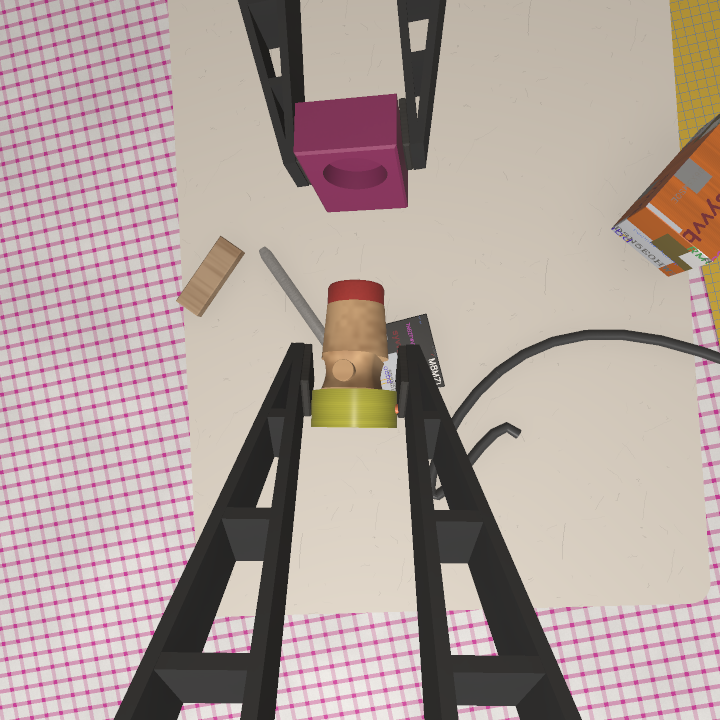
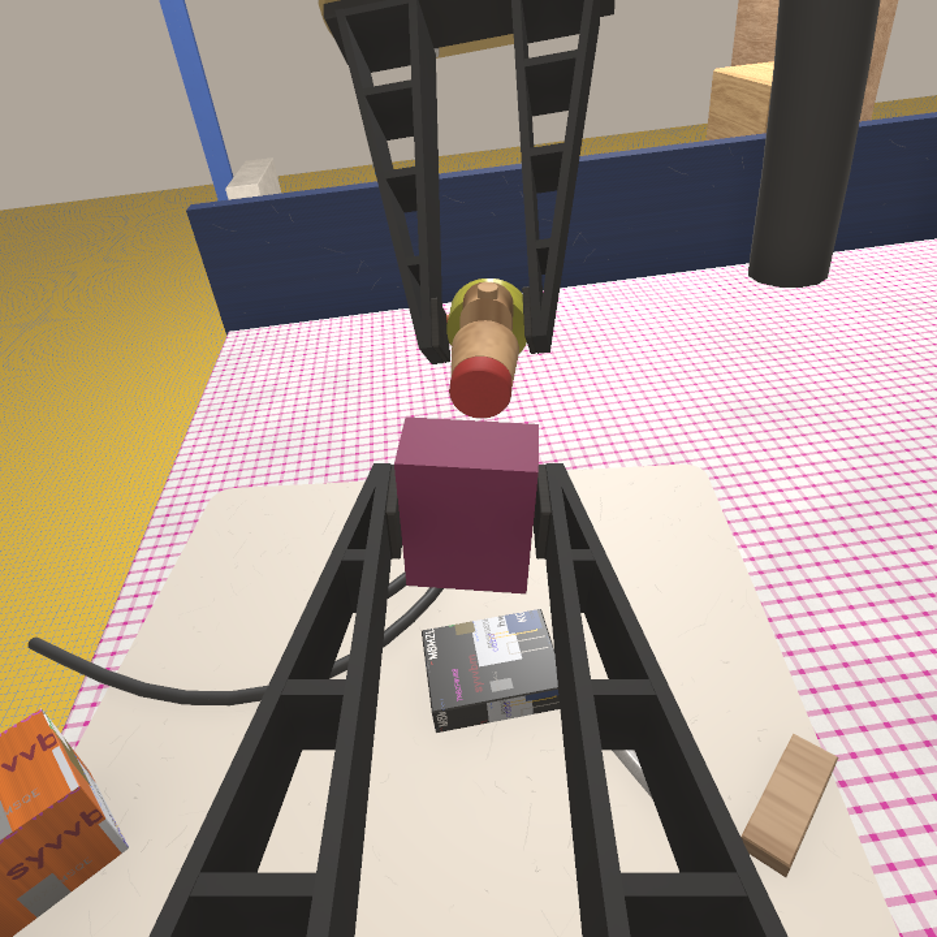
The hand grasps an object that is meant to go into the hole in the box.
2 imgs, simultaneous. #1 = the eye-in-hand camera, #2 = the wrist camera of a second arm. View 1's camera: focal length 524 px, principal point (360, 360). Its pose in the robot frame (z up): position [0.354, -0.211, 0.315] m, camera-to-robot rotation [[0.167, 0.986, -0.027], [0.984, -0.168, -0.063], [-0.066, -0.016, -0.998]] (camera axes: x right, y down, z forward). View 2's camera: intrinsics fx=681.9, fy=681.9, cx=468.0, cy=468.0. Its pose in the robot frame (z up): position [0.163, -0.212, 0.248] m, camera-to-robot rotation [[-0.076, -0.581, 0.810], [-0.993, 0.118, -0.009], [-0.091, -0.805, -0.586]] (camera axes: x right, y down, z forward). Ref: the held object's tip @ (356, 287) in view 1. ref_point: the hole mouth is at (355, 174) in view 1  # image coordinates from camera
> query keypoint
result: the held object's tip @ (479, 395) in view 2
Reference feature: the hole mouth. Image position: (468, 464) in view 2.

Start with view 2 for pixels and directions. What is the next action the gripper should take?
Move the object 5.4 mm toward the viewer. Then slide it straight in.
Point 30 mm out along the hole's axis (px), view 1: (353, 269)
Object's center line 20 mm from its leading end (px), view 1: (355, 351)
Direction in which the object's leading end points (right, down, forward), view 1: [0.01, -0.99, 0.13]
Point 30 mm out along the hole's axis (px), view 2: (478, 388)
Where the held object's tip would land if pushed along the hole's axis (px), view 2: (469, 481)
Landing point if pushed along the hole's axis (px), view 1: (357, 182)
